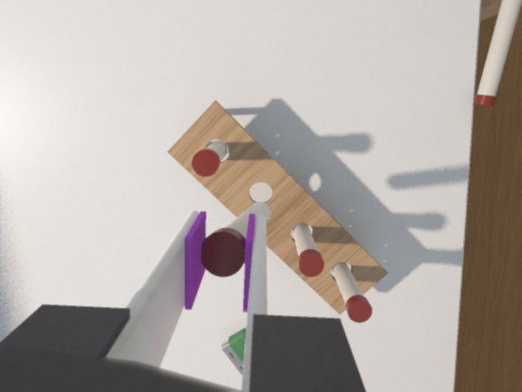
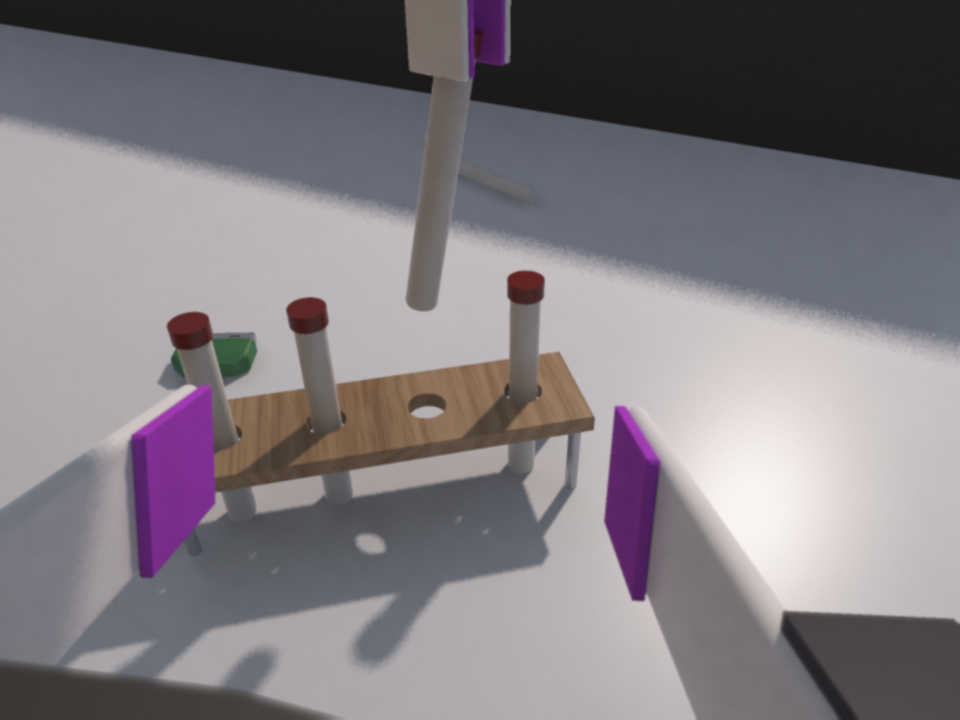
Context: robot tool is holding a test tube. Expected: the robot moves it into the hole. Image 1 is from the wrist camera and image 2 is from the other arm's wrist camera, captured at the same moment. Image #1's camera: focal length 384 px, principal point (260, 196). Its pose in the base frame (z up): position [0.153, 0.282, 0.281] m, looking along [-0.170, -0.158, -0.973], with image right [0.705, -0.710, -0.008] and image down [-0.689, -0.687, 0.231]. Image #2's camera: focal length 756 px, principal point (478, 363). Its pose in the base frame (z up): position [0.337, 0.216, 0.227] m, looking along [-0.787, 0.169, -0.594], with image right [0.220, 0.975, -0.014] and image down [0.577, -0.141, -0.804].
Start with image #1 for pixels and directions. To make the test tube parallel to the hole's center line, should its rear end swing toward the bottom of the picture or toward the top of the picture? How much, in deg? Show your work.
Tip at (260, 212)
50 mm back along its center line: (245, 229)
If it were straight, that would be at (259, 246)
The difference has a component of 16.6 px toward the top of the picture
At about 2.39 px/mm, that's 16.6 / 2.39 = 6.9 mm
Its rear end leans asin(6.9 / 50) = 8° that way, so its tip points toward the bottom of the picture
Final answer: down, 8°
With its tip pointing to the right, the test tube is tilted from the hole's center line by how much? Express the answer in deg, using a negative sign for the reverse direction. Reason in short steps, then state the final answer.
Tip at (260, 212)
50 mm back along its center line: (245, 229)
If it were straight, that would be at (259, 246)
The difference has a component of 14.3 px to the left
At about 2.52 px/mm, that's 14.3 / 2.52 = 5.7 mm
Its rear end leans asin(5.7 / 50) = 7° that way, so its tip points to the right
Final answer: +7
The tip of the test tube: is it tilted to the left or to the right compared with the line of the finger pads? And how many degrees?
right, 7°
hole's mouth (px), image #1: (260, 193)
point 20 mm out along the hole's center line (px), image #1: (260, 201)
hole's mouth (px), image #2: (426, 405)
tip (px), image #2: (421, 303)
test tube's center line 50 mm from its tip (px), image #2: (440, 167)
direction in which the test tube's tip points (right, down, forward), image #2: [-0.16, 0.81, 0.57]
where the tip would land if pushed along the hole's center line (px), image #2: (428, 406)
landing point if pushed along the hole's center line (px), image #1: (261, 192)
